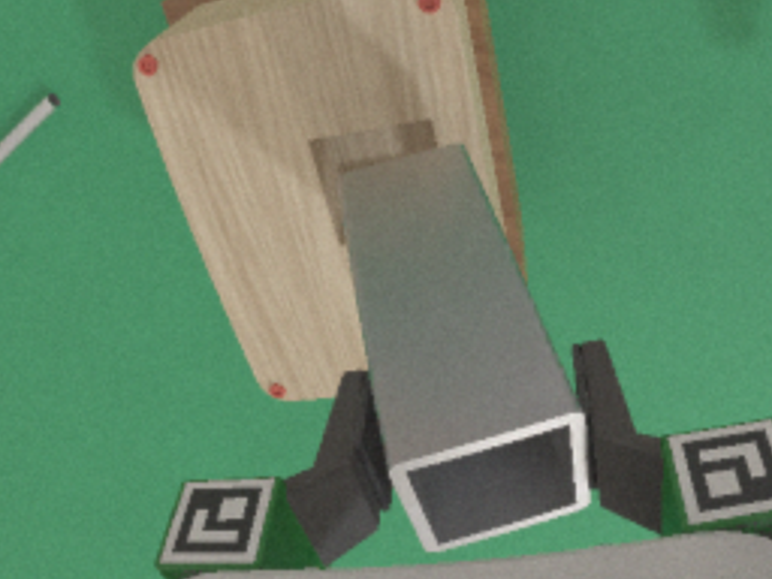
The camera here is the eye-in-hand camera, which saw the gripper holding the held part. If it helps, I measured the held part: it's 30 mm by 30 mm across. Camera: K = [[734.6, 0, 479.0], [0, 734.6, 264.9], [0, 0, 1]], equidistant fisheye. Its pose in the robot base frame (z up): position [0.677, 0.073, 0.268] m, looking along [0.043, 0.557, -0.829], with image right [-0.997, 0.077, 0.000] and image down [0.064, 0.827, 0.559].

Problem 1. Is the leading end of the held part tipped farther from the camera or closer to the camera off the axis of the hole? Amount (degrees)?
Closer, 3°
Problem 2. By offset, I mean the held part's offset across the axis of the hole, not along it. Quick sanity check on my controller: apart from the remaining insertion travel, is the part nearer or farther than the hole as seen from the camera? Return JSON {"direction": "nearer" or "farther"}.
{"direction": "nearer"}
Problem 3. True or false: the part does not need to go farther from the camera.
False
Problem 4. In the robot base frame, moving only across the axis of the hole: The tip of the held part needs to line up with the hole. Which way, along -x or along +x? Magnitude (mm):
+x, 9 mm
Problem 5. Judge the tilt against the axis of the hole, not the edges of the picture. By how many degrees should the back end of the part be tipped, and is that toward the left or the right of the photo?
15°, toward the left.
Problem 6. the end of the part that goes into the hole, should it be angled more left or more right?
right
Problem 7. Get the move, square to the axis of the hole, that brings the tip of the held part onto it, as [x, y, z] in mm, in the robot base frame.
[9.2, 1.5, 0.0]
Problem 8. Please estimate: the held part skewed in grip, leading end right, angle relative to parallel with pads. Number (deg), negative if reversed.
-13
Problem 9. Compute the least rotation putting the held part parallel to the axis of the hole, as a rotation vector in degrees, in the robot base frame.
[8, 13, 0]
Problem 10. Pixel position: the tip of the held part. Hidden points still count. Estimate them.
[412, 210]
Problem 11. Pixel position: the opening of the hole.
[382, 185]
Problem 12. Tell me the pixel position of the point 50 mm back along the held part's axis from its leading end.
[460, 368]
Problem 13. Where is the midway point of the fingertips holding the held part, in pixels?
[479, 395]
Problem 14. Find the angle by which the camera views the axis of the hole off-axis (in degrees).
29°
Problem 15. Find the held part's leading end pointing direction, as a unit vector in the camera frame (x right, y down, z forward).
[-0.24, -0.63, 0.74]
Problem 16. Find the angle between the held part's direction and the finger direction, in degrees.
15°
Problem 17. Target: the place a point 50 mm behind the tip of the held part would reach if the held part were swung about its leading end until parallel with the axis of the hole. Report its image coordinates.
[391, 351]
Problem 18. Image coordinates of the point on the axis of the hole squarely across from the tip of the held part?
[374, 219]
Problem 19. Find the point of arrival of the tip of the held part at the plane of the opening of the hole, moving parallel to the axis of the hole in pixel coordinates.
[418, 177]
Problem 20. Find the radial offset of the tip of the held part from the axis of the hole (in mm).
9 mm
